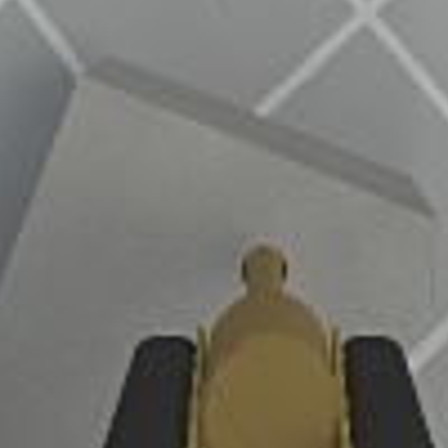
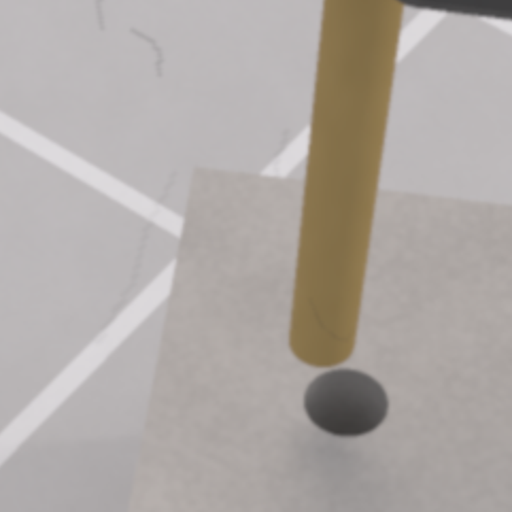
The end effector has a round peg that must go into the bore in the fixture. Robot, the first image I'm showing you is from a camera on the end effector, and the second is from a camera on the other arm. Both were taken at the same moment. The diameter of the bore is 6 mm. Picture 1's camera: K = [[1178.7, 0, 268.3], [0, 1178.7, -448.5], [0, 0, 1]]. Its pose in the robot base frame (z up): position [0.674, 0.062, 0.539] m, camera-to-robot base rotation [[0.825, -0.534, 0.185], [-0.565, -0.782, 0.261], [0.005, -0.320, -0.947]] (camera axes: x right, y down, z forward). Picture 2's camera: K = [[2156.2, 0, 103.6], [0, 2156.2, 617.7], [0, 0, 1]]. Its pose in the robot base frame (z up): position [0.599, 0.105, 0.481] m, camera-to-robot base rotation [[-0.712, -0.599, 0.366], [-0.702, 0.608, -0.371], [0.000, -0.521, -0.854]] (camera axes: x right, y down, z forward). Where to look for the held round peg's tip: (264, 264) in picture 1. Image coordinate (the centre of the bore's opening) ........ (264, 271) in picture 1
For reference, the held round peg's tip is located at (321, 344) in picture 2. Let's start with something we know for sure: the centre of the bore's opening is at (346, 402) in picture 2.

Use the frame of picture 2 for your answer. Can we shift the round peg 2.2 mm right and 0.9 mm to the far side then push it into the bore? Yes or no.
Yes. It's already straight, so go ahead.
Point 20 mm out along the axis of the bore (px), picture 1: (264, 315)
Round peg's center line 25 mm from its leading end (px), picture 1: (266, 321)
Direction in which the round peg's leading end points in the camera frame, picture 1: [-0.01, 0.33, 0.95]
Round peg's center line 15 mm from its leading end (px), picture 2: (340, 188)
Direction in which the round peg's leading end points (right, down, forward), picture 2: [0.01, 0.53, 0.85]
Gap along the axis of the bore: 7.1 mm
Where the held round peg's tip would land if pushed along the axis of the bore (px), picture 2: (312, 407)
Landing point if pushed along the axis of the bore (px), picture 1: (264, 251)
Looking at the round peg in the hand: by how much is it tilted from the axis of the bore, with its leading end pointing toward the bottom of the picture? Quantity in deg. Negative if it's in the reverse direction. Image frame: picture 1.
0.3
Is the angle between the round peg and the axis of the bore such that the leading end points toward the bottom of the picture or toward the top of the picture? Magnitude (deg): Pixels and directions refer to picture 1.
0.3 degrees down
